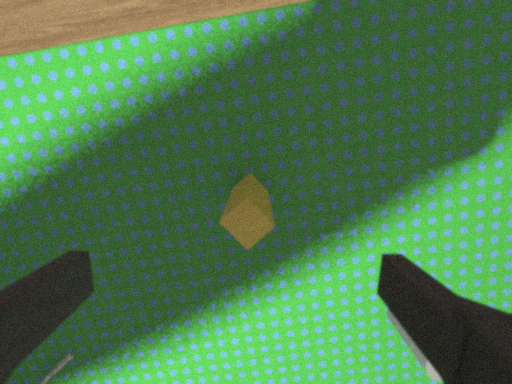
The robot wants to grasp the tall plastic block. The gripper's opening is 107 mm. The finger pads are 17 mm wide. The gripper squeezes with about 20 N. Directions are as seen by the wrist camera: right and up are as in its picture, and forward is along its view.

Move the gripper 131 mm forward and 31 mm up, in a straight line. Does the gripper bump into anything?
No

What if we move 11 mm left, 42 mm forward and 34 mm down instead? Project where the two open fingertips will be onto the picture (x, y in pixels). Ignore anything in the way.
(121, 310) and (321, 311)

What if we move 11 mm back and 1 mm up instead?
(70, 279) and (395, 282)

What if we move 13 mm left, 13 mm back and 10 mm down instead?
(26, 315) and (358, 317)
